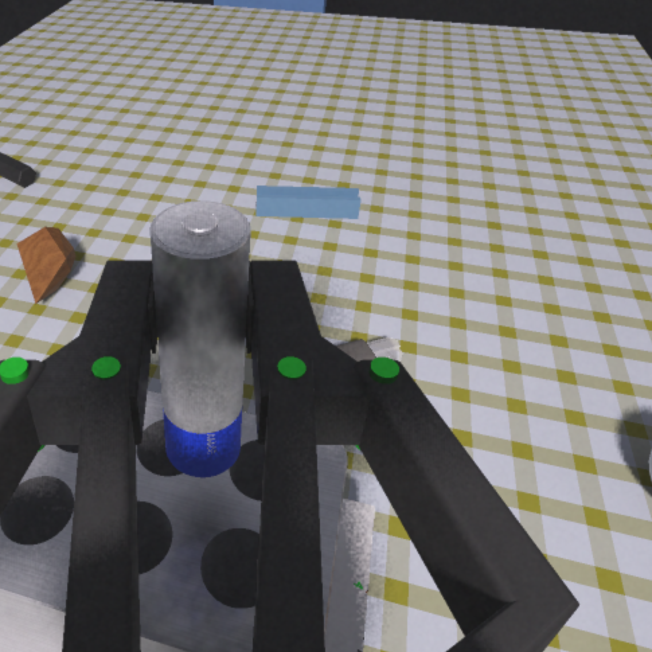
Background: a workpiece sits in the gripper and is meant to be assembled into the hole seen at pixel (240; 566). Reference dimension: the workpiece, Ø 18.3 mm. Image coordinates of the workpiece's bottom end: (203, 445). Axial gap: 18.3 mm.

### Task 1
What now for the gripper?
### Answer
Move the workpiece 9 mm right and 21 mm towards the camera. Then slide it straight in.
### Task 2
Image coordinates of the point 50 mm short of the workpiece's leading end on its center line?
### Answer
(201, 289)
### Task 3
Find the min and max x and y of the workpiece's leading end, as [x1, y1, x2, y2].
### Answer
[165, 414, 240, 478]
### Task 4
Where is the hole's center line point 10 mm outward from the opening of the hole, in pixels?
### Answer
(240, 545)
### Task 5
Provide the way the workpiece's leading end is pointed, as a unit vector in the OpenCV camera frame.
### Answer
[0.00, 0.80, 0.60]
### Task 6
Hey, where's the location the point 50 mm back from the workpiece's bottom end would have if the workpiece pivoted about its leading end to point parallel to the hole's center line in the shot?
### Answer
(197, 292)
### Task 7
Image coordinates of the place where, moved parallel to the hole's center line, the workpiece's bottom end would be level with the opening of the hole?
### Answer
(204, 486)
